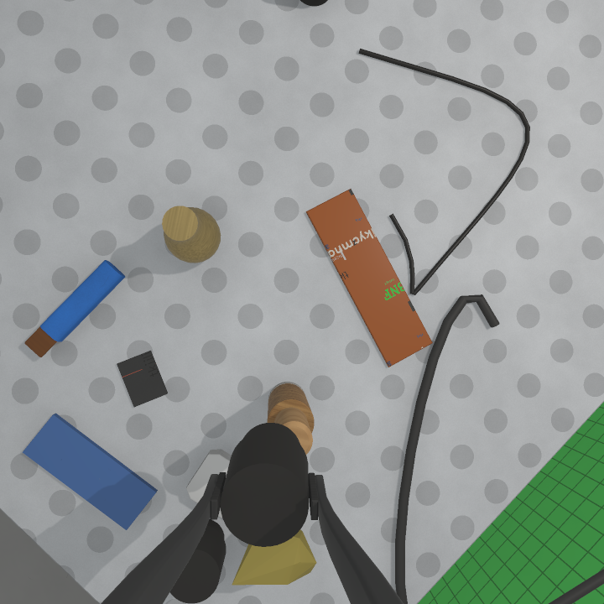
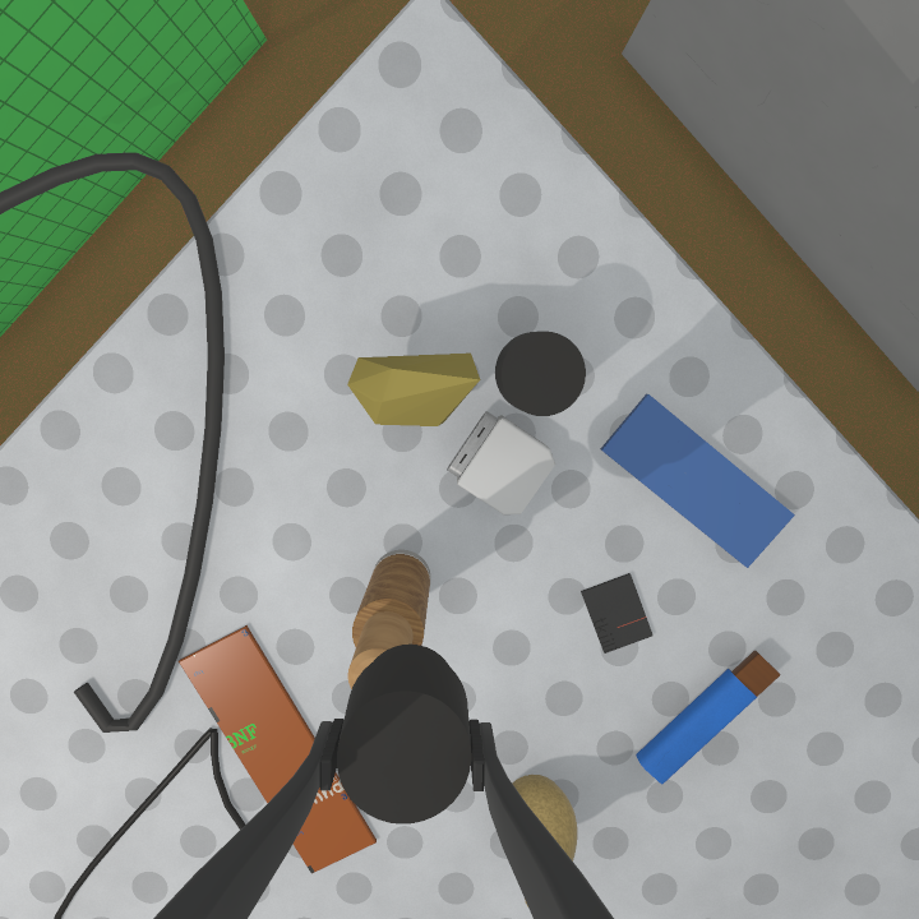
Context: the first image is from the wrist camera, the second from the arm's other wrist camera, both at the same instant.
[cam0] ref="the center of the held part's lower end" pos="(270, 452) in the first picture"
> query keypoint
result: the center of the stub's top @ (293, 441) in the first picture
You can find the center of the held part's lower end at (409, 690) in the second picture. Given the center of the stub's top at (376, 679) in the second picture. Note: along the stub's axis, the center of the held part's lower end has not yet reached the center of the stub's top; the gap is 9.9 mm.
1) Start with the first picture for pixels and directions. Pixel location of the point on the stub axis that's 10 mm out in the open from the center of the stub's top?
(294, 448)
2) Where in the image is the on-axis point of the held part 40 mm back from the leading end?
(265, 500)
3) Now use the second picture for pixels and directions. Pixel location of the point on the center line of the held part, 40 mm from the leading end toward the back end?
(404, 751)
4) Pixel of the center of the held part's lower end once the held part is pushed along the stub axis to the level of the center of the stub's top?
(411, 674)
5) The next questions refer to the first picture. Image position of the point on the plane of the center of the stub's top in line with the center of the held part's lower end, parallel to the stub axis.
(270, 445)
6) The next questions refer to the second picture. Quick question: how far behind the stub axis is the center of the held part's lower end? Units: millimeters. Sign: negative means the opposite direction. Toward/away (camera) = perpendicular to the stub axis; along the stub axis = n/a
-3.6
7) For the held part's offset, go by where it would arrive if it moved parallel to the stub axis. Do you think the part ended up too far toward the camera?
Yes
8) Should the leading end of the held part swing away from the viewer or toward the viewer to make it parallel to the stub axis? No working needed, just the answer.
toward
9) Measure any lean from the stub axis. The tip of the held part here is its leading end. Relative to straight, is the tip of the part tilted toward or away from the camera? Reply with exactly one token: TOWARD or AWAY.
AWAY
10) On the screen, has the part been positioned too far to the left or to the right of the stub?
It has been positioned too far to the right.
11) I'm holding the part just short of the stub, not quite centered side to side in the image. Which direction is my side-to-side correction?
Leftward.
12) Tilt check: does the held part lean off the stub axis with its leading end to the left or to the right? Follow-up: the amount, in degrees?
left, 1 deg
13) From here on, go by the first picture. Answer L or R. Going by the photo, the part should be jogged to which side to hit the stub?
R
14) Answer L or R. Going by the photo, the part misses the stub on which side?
L
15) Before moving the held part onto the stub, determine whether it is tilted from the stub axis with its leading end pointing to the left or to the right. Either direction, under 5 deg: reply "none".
none
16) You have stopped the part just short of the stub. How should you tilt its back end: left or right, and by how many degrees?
Right, 3°
